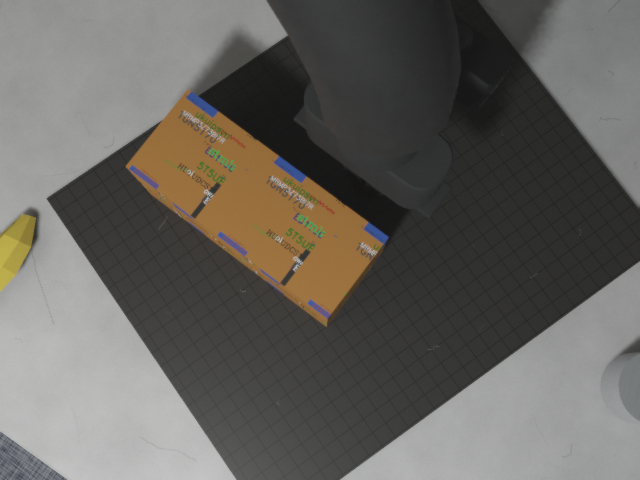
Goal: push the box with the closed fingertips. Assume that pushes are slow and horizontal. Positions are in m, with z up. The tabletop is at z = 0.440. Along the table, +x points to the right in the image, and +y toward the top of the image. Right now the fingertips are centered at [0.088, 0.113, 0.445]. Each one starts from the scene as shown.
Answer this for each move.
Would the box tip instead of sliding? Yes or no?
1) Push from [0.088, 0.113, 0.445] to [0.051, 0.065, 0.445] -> No
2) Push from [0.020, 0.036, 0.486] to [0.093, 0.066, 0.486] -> No
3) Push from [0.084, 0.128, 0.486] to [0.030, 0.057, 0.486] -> No
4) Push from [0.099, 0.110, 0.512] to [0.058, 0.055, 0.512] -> No
